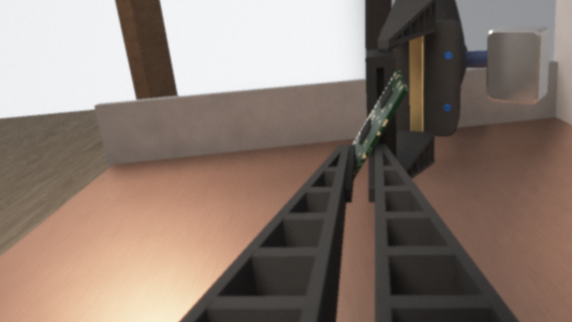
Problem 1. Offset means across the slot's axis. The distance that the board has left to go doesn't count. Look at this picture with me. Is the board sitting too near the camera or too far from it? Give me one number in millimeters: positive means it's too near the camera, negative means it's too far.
+5.4 mm
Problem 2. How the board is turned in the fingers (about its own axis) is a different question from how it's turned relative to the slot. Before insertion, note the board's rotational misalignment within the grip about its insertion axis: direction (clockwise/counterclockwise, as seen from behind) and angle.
Clockwise, 31°
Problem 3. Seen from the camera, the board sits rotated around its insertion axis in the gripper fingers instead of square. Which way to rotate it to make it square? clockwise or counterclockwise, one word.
counterclockwise
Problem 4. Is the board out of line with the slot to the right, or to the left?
left
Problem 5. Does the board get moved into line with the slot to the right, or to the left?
right
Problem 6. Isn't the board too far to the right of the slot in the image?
No
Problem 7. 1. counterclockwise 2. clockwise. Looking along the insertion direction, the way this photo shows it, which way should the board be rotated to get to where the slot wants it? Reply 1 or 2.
1
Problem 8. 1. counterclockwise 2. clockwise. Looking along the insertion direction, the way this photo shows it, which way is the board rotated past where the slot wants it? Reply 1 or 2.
2
